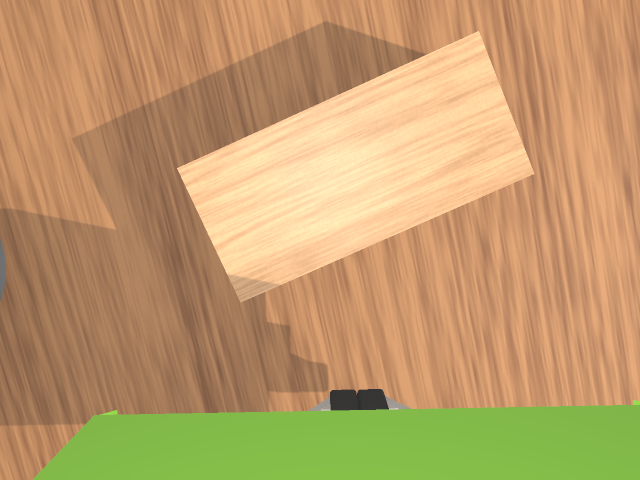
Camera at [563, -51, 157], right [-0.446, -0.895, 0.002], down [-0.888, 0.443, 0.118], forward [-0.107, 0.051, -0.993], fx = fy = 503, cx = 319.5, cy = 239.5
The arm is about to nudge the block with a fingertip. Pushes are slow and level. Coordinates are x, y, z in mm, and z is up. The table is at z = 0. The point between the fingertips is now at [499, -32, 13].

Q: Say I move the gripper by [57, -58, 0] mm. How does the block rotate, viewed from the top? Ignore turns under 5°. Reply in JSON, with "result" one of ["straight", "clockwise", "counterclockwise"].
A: {"result": "counterclockwise"}

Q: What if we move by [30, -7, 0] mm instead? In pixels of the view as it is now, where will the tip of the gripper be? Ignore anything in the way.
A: [333, 304]
